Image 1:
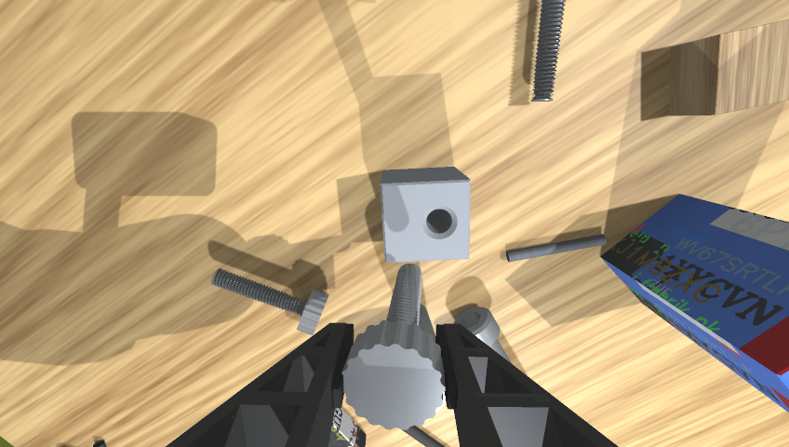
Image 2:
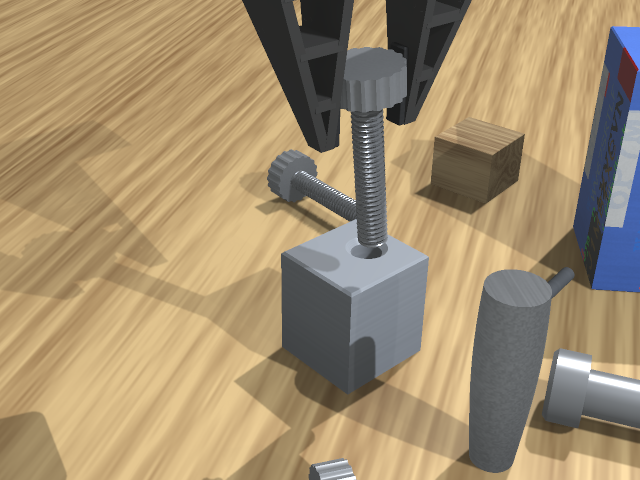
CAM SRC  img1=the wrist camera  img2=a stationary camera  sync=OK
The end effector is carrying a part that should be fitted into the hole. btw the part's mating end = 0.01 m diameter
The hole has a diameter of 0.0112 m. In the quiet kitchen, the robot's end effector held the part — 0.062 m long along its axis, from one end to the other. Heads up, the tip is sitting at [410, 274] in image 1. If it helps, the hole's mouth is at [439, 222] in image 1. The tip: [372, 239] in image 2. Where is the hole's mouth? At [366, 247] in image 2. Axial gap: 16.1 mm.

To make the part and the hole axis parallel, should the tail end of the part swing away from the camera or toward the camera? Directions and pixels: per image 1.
Away

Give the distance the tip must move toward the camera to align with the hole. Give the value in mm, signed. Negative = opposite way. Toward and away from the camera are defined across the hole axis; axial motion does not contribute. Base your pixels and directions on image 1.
+13

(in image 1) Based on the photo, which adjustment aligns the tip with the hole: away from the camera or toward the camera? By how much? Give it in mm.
13 mm toward

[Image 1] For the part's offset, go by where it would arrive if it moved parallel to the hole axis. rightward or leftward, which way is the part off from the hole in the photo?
leftward

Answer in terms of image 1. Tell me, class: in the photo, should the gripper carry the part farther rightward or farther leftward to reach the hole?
It should carry it farther rightward.

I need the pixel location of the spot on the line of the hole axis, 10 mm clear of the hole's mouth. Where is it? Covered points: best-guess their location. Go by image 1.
[442, 229]

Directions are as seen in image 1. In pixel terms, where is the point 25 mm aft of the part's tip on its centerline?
[404, 306]

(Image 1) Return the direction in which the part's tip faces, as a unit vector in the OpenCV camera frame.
[0.11, -0.29, 0.95]

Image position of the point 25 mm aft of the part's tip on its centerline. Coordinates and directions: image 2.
[369, 173]

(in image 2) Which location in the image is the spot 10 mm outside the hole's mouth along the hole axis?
[367, 223]

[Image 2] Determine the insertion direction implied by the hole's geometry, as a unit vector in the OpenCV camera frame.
[-0.01, 0.86, 0.52]

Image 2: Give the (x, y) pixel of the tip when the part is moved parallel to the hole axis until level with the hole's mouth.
[370, 280]

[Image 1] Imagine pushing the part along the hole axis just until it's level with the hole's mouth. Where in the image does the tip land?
[408, 258]

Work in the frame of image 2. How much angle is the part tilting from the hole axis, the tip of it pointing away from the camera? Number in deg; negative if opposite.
+4
